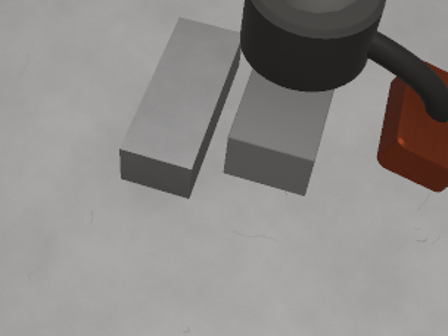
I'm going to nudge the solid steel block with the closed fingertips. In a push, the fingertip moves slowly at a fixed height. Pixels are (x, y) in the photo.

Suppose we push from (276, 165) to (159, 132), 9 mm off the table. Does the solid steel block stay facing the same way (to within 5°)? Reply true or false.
false
